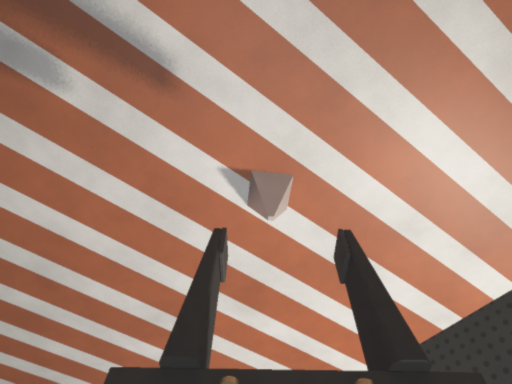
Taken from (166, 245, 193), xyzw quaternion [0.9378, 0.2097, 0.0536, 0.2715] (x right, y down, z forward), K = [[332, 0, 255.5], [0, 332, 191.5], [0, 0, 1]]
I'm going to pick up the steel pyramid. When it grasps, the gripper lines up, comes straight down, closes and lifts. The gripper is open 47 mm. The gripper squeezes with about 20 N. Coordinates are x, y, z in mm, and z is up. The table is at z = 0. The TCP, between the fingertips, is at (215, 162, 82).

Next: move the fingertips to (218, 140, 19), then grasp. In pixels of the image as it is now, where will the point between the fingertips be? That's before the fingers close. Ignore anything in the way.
(265, 201)

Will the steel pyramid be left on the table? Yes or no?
No

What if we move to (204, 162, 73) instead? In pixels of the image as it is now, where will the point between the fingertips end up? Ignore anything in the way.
(258, 221)

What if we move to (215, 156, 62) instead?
(274, 223)

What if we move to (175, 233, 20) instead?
(268, 18)

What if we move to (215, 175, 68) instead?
(293, 202)

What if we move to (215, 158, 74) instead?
(276, 236)

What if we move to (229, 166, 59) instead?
(308, 215)

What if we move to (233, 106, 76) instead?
(264, 316)
